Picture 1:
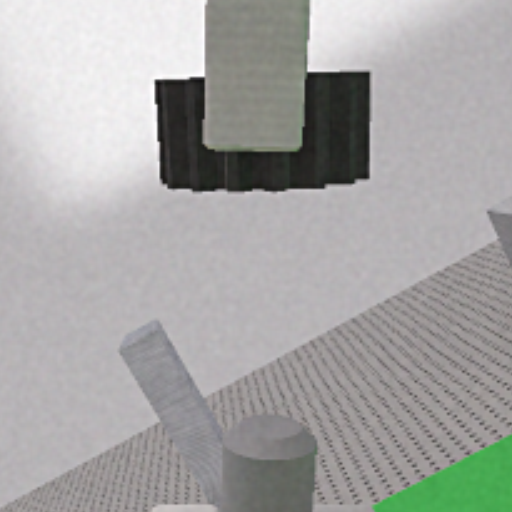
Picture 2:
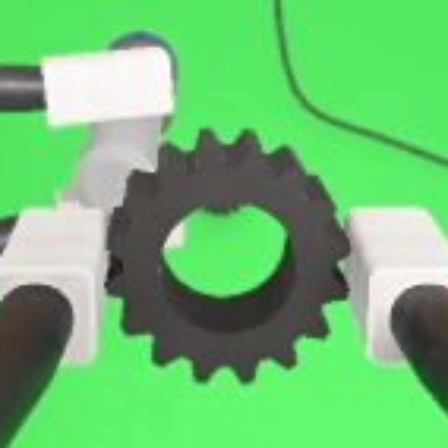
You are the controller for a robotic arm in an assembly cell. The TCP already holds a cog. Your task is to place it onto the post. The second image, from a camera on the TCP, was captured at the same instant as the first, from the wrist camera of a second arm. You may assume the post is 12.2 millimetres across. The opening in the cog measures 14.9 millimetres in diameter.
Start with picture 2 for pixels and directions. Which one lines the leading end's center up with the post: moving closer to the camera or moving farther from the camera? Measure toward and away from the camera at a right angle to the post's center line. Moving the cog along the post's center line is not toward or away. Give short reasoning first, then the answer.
Picture 2: leading end at [223, 236], post at [113, 186]
Picture 1: leading end at [264, 180], post at [270, 426]
Let g be the gap along the axis, d the offset away from picture 2's camera, and s the offset to the right in picture 2
s ≈ 14.7 mm
In picture 2 it looks 3.1 mm out along the axis: 0.3 g + 0.94 d - 0.14 s = 3.1
In picture 1 it looks 32.2 mm out along the axis: 0.92 g - 0.03 d + 0.38 s = 32.2
Solving: g = 28.8 mm, d = -3.7 mm
Answer: farther
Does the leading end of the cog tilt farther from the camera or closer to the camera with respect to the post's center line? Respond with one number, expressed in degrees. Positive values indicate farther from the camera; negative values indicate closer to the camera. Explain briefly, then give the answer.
If it were straight, the cog would be seen about 20° from end-on
It's seen about 16° from end-on
Its tail end leans 20 - 16 = 4° closer to the camera, so its leading end points farther from the camera
Answer: 4
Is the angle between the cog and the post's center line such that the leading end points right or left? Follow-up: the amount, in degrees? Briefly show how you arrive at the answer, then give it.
Leading end at [223, 236]
10 mm back along its center line: [227, 261]
If it were straight, that would be at [226, 266]
The difference has a component of 0.8 px right
At about 8.99 px/mm, that's 0.8 / 8.99 = 0.1 mm
Its tail end leans asin(0.1 / 10) = 1° that way, so its leading end points left
Answer: left, 1°
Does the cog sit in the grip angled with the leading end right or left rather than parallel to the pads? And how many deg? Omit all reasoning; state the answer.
left, 1°
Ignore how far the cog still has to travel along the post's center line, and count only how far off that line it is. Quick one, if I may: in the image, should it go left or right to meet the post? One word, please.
left
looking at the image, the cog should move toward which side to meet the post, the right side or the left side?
the left side
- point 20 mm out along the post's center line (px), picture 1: [277, 271]
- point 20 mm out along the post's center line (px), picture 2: [103, 232]
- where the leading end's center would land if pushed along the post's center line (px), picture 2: [217, 170]
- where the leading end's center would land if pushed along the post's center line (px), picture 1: [257, 385]
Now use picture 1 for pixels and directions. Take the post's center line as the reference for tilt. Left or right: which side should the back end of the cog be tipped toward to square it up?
Right
